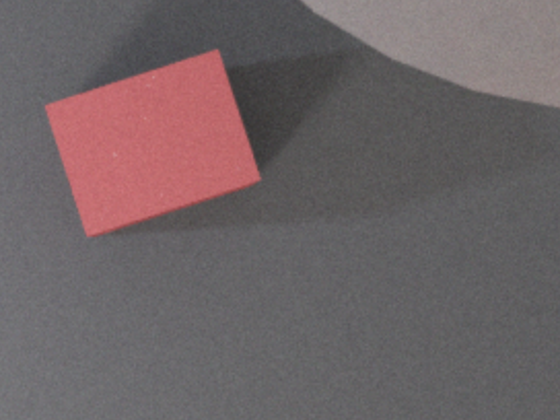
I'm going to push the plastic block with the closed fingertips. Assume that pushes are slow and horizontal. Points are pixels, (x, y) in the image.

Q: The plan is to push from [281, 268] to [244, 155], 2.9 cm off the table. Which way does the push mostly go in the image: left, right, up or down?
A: up

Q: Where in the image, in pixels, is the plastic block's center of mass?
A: [152, 148]

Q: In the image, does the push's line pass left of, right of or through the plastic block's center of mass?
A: Right of it

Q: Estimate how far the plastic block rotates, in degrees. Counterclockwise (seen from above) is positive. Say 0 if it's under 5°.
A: 24
